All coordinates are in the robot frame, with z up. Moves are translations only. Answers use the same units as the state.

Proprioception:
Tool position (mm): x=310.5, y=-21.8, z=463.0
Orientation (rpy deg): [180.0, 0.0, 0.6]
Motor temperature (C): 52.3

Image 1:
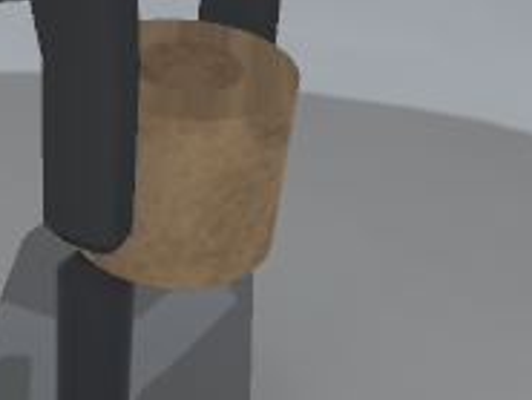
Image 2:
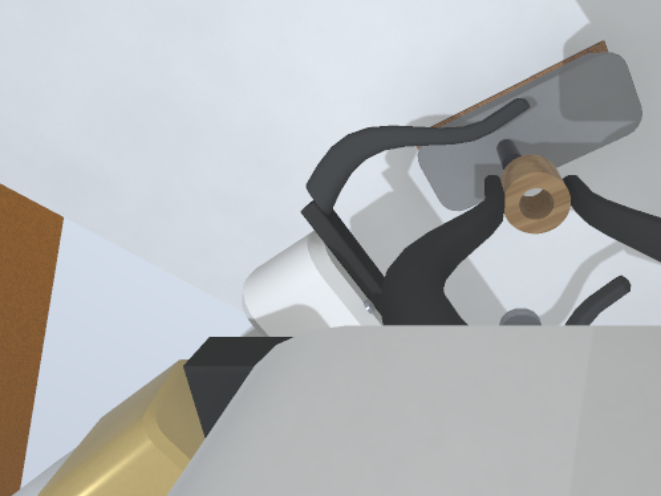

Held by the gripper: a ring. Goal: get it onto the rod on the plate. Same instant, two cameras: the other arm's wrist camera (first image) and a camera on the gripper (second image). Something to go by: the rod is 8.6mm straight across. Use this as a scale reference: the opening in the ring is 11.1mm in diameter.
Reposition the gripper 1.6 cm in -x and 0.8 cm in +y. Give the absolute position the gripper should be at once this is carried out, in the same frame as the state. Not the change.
x=294.5, y=-13.8, z=463.0

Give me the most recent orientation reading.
[180.0, 0.0, 0.6]
